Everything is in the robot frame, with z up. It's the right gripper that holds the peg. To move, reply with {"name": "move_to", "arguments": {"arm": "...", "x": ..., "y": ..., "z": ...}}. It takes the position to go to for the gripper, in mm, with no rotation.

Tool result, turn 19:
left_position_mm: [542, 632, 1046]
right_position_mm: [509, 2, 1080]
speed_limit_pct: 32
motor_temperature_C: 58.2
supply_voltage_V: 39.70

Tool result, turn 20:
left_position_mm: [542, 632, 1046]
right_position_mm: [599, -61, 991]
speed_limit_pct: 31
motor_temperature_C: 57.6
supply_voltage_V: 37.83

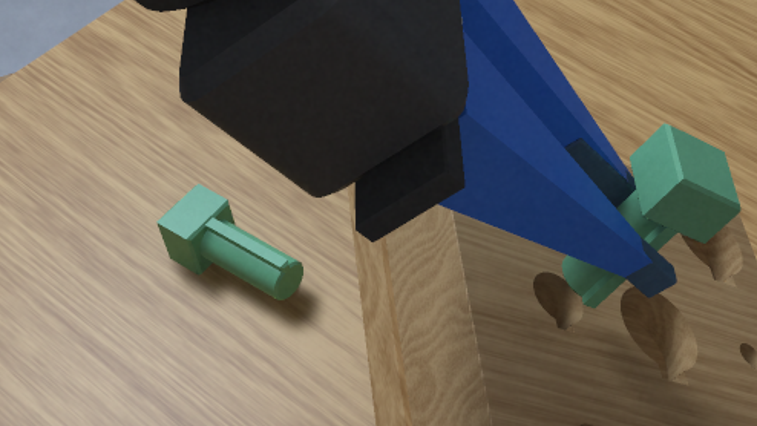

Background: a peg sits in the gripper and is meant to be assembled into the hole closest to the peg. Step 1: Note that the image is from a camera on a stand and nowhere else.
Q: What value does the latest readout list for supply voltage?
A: 37.83 V
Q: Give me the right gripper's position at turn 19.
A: [509, 2, 1080]
